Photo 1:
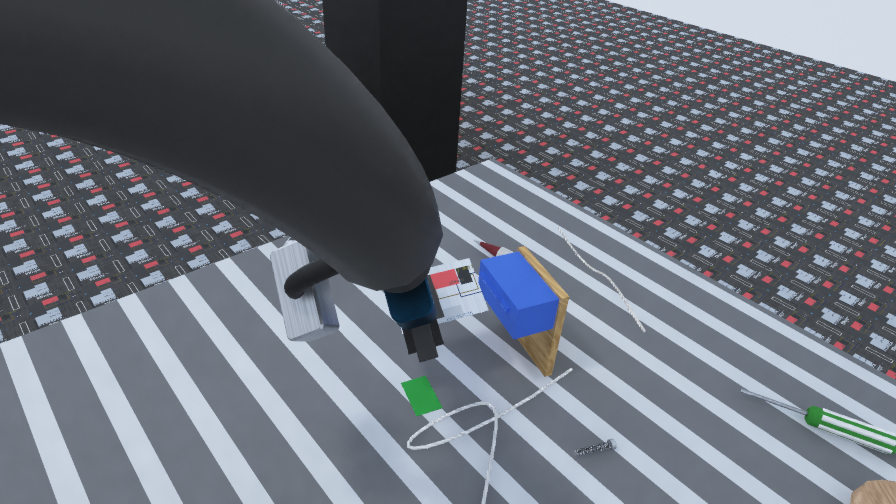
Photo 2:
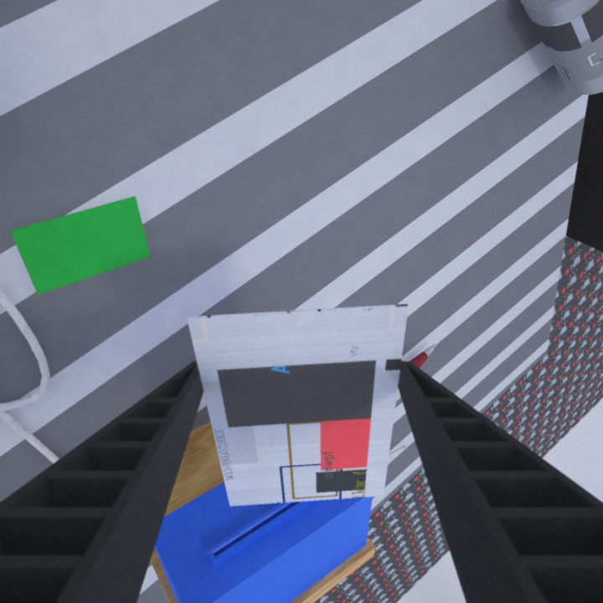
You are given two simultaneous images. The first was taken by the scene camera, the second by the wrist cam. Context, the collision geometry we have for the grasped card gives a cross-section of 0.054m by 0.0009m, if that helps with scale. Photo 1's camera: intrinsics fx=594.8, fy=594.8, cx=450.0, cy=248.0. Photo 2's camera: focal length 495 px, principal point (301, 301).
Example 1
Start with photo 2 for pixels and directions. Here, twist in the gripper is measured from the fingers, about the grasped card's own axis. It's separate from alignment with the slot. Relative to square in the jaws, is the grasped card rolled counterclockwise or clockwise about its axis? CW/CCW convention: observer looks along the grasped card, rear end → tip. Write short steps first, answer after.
Across its tip, its midline runs from (234, 505) to (379, 495)
Square in the fingers, that would run from (234, 501) to (380, 498)
So it's rolled about 3° counterclockwise
Answer: counterclockwise
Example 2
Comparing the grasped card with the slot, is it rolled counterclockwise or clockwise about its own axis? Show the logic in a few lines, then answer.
Across its tip, its midline runs from (234, 505) to (379, 495)
Matched to the slot, that would run from (243, 542) to (362, 462)
So it's rolled about 32° clockwise
Answer: clockwise
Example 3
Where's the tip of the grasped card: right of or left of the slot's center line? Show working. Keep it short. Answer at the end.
Tip at (307, 500), slot at (280, 511)
Gap along the axis ≈ 11.7 mm
Pushed straight in, it lands at (307, 517)
Its miss has a component of 26.9 px right
Scale that way ≈ 2.72 px/mm
Offset = 26.9 / 2.72 = 9.9 mm
Answer: right
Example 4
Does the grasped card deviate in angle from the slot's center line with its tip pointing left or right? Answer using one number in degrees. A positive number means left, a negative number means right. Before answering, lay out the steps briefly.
Tip at (307, 500)
50 mm back along its center line: (302, 407)
If it were straight, that would be at (306, 405)
The difference has a component of 3.5 px left
At about 3.45 px/mm, that's 3.5 / 3.45 = 1.0 mm
Its rear end leans asin(1.0 / 50) = 1° that way, so its tip points right
Answer: -1
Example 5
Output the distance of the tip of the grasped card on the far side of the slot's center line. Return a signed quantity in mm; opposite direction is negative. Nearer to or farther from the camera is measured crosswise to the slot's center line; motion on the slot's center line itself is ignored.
-3.1
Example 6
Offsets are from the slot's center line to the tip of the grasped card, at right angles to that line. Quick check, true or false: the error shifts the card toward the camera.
True
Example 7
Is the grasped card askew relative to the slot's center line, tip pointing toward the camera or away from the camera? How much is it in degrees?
1° away
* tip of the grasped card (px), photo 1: (478, 283)
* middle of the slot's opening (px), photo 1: (492, 291)
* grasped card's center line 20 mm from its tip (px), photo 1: (459, 288)
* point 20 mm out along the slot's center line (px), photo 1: (473, 296)
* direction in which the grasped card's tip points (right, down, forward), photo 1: [0.91, -0.21, 0.37]
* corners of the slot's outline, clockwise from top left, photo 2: (215, 550), (334, 474), (336, 476), (217, 553)
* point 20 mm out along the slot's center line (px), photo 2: (277, 480)
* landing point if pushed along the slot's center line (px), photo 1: (489, 281)
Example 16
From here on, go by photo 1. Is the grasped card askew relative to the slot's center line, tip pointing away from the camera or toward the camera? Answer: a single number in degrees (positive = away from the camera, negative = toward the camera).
1
